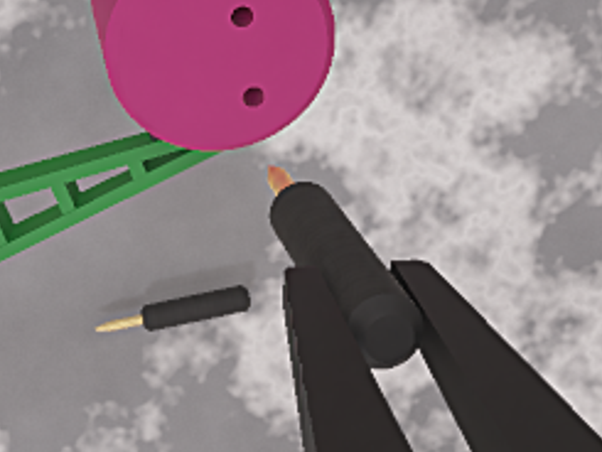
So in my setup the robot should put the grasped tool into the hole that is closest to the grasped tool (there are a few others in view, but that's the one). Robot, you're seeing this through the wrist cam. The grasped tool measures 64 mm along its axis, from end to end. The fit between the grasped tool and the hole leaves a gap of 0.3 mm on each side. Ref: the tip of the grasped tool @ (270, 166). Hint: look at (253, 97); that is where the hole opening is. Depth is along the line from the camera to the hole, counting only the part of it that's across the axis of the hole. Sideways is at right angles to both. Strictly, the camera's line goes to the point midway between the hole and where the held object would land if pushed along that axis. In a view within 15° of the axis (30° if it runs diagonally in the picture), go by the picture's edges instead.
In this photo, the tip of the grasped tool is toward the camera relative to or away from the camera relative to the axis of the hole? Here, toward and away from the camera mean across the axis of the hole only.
Toward
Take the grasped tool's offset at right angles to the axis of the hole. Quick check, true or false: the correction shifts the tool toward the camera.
False
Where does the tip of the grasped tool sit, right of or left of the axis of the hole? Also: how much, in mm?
Left, 3 mm
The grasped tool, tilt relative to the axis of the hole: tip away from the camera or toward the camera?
Away
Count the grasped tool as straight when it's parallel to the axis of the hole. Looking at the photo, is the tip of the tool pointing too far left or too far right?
It's pointing too far left.
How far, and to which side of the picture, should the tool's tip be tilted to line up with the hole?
4.4° to the right
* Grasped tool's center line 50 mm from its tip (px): (357, 292)
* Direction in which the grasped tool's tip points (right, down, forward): [-0.11, -0.18, 0.98]
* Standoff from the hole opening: 29 mm
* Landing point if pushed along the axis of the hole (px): (237, 95)
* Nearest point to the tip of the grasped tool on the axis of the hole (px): (287, 168)
